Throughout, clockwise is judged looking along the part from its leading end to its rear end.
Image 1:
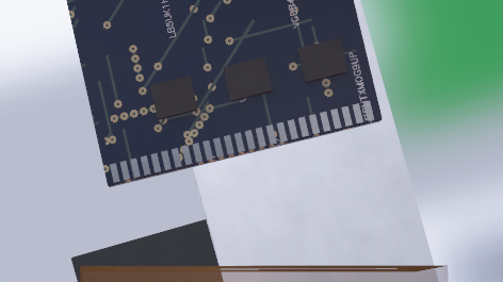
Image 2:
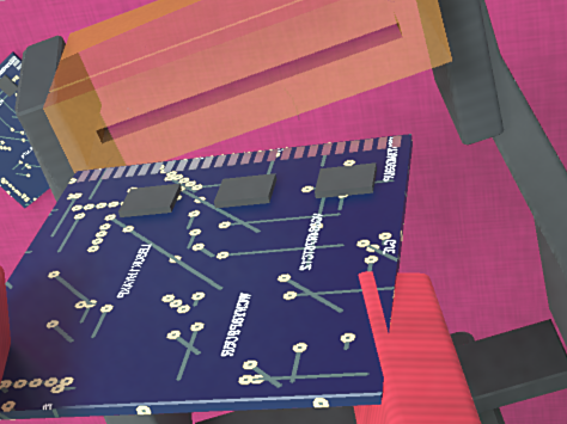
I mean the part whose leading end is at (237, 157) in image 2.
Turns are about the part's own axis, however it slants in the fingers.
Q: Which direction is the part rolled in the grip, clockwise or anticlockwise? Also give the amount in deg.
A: clockwise, 15 deg
